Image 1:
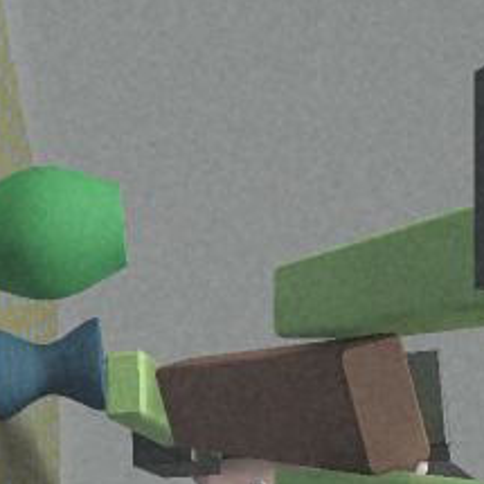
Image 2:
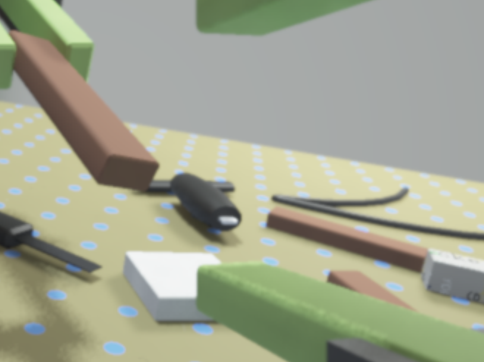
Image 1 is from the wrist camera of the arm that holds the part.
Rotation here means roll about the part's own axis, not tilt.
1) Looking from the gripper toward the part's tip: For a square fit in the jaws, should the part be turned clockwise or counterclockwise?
clockwise
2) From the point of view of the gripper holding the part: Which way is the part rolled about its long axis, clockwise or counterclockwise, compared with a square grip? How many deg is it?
counterclockwise, 16 degrees
